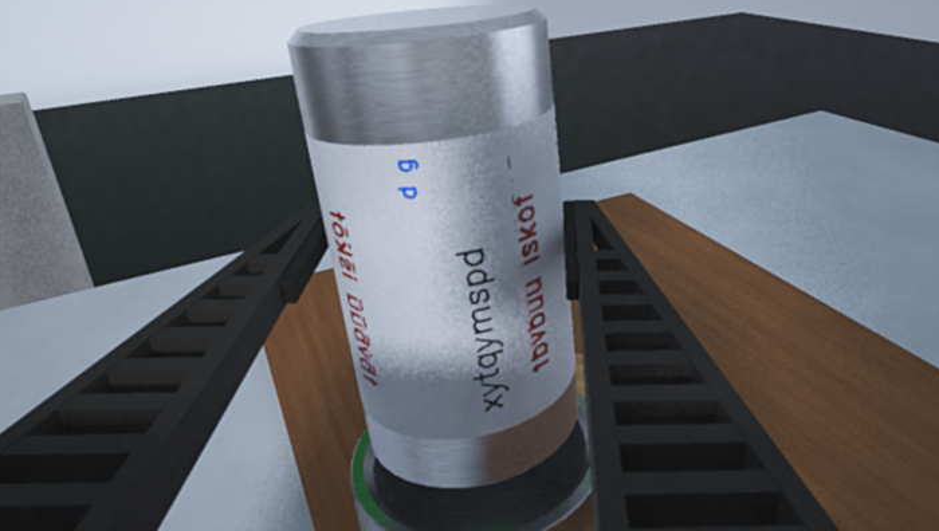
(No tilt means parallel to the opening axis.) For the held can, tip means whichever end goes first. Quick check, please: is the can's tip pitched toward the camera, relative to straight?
Yes
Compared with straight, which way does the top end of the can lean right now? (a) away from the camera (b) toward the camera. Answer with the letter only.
a
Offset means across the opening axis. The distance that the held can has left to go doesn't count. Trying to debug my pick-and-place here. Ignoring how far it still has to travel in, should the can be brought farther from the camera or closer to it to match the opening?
Farther
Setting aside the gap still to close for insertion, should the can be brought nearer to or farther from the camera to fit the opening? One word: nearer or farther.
farther
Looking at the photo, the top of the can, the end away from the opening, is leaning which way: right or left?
left
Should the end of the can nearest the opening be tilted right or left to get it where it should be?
left
